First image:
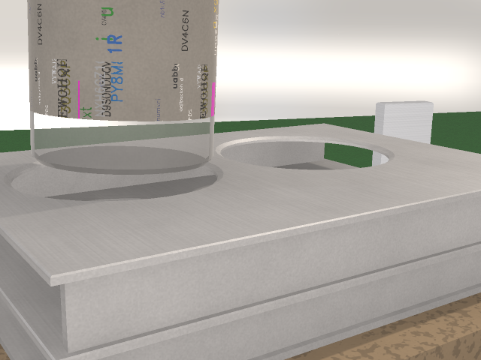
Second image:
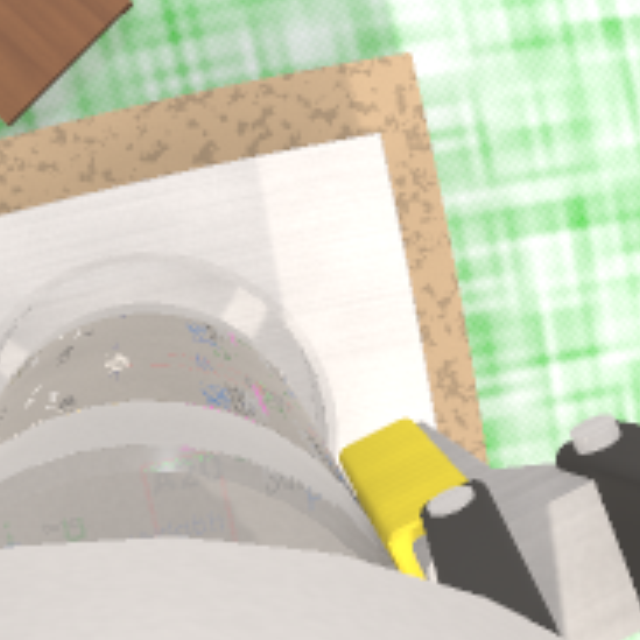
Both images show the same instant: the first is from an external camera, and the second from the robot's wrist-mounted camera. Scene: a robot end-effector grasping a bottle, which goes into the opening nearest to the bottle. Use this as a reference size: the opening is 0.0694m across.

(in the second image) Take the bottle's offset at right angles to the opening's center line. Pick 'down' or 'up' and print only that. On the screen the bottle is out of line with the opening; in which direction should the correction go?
up
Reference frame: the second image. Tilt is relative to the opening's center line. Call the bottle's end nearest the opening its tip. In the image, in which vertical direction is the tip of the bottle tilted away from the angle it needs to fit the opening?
Up
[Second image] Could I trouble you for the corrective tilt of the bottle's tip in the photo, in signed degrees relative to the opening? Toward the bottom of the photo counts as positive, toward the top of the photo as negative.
+2°
